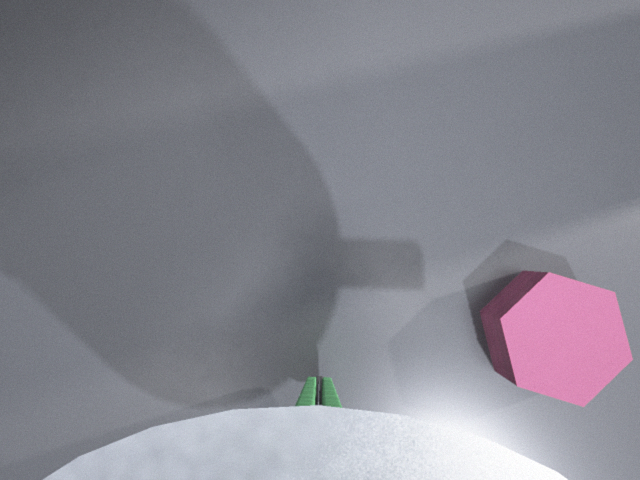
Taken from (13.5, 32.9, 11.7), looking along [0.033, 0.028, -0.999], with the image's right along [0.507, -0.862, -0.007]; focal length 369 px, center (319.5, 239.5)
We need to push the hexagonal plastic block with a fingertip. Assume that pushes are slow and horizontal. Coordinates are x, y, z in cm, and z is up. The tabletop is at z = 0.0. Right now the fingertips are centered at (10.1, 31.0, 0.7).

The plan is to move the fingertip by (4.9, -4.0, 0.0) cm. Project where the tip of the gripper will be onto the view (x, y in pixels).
(518, 316)

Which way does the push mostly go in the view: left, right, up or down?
right

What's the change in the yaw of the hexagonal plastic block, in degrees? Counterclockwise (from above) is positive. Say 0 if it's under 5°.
-17
